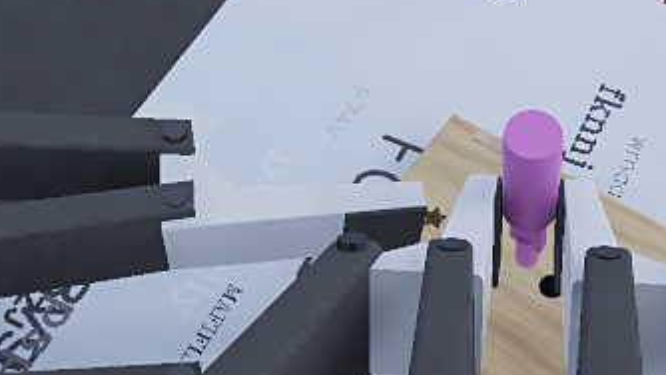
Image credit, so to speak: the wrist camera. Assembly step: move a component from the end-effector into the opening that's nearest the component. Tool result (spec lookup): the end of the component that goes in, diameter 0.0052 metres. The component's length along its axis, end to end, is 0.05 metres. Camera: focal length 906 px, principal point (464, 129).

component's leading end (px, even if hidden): (526, 258)
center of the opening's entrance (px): (551, 286)
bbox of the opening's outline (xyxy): [539, 275, 563, 297]
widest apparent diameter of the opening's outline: 24 px
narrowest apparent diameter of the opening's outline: 22 px
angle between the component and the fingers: 47°
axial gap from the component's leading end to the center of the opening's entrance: 16.0 mm
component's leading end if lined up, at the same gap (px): (555, 256)
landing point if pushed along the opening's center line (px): (525, 287)
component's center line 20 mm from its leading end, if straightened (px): (528, 215)
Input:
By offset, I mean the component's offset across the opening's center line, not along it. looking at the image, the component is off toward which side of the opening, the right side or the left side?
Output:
the left side
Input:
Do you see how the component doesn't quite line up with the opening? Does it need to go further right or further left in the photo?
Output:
It needs to go further right.
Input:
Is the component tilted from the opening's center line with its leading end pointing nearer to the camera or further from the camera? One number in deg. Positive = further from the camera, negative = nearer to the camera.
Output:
0
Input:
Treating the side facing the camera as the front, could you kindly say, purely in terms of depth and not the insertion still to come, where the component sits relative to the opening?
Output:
In front of it
